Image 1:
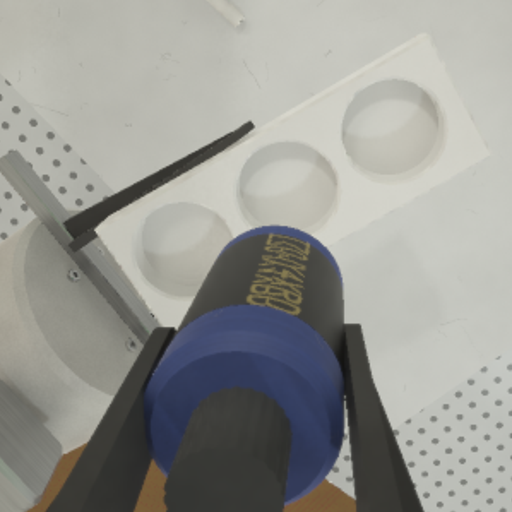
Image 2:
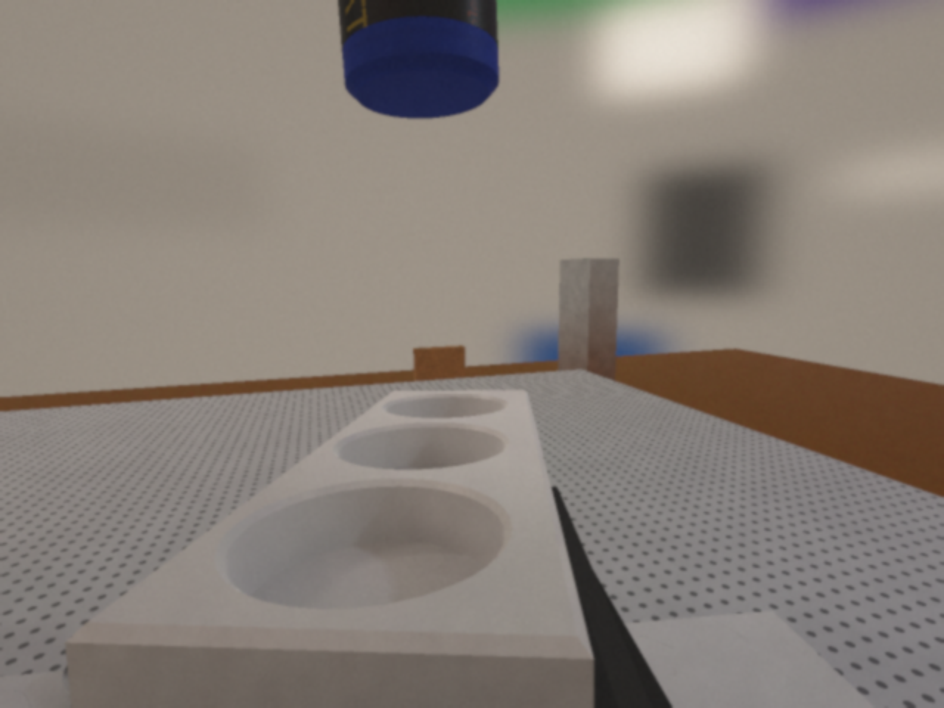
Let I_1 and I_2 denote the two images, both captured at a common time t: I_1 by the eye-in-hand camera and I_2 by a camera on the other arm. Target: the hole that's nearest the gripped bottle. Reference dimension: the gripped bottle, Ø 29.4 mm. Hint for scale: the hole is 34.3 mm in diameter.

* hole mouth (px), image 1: (287, 192)
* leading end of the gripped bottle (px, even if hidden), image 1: (277, 285)
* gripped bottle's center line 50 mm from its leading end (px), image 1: (239, 437)
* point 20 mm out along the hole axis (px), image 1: (285, 210)
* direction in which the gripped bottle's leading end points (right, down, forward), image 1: [0.03, -0.20, 0.98]
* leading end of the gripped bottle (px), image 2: (423, 97)
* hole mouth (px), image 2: (422, 441)
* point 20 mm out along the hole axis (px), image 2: (419, 346)
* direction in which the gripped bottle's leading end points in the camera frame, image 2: [0.05, 0.99, 0.14]
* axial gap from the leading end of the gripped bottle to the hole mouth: 68.0 mm
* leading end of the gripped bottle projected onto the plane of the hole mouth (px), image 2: (432, 443)
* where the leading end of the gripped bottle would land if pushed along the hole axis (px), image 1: (287, 200)
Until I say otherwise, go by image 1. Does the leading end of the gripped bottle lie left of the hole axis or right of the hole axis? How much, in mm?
right, 0.4 mm
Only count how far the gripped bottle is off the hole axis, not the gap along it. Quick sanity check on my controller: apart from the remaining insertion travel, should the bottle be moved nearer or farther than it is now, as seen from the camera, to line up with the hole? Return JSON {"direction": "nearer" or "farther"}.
{"direction": "nearer"}
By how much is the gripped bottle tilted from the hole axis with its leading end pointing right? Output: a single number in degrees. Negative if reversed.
3
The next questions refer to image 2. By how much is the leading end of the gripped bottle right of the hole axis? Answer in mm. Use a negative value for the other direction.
2.0
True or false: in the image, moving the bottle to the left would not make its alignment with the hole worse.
True
